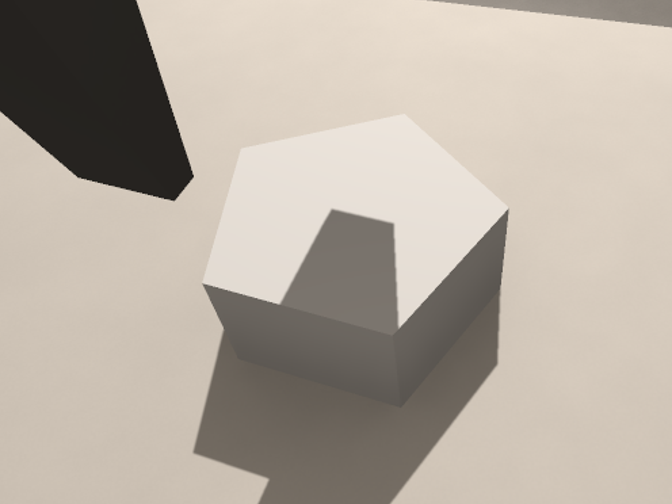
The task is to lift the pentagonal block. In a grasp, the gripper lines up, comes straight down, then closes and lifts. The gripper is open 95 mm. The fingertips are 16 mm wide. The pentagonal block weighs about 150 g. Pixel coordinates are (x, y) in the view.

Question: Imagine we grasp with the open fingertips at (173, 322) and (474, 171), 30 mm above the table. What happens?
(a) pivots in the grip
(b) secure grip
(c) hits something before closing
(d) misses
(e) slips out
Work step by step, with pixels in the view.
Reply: Way in: clear.
The fingers overlap it by 7 mm from their tips.
Width at the pads: 78 mm
Once gripped, the pads press on it head-on.
Weight: about 150 g
Center of mass: (357, 252), 5 mm horizontally from the middle of where it's gripped
The pads can hold that.
Answer: b
